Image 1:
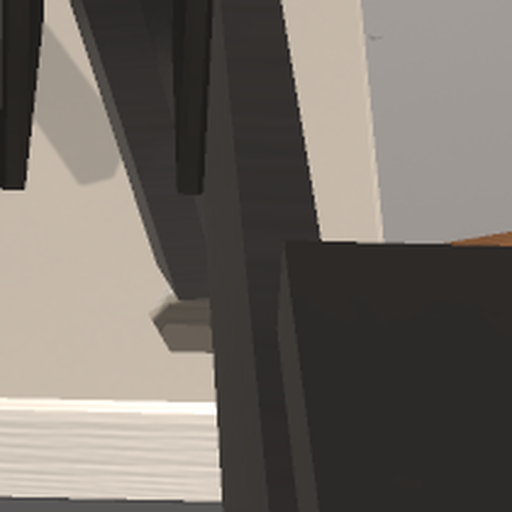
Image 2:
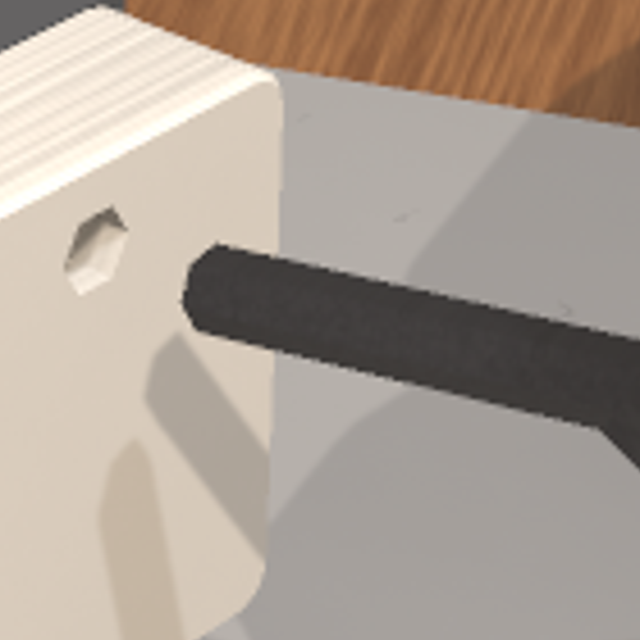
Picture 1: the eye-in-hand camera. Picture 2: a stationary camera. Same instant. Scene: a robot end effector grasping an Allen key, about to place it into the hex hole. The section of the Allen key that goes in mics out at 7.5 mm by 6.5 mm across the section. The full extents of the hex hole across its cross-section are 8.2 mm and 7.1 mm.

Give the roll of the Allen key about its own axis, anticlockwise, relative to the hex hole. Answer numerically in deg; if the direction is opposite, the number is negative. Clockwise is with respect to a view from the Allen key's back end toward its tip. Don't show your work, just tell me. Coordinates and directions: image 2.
0
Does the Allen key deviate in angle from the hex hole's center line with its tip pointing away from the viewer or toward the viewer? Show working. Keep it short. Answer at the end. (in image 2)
If it were straight, the Allen key would be seen about 57° from end-on
It's seen about 62° from end-on
Its back end leans 62 - 57 = 5° away from the viewer, so its tip points toward the viewer
So: toward
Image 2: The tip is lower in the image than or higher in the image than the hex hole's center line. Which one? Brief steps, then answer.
Tip at x=201, y=286, hex hole at x=96, y=250
Gap along the axis ≈ 11.5 mm
Pushed straight in, it lands at x=96, y=238
Its miss has a component of 11.4 px toward the top of the picture
Scale that way ≈ 11.89 px/mm
Offset = 11.4 / 11.89 = 1.0 mm
So: higher
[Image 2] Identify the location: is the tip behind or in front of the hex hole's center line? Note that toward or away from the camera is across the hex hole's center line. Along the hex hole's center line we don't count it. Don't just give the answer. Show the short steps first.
Image 2: tip at x=201, y=286, hex hole at x=96, y=250
Image 1: tip at x=200, y=264, hex hole at x=192, y=315
Let g be the gap along the axis, d the offset away from image 2's camera, and s the offset downward in image 2
s ≈ -1.0 mm
In image 2 it looks 9.0 mm out along the axis: 0.82 g + 0.57 d = 9.0
In image 1 it looks 0.2 mm across the axis (right is positive): -0.85 d + 0.53 s = 0.2
Solving: g = 11.6 mm, d = -0.9 mm
So: in front
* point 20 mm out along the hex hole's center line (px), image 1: x=205, y=199
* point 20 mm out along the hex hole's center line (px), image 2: x=282, y=336
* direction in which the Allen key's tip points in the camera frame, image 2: [-0.80, -0.20, 0.56]
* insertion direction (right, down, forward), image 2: [-0.69, -0.34, 0.64]
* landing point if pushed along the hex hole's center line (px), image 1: x=193, y=327
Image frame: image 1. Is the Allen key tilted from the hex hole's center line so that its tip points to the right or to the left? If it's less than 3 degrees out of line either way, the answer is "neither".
right
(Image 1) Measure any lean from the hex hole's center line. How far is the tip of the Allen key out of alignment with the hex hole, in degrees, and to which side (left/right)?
10 degrees, right
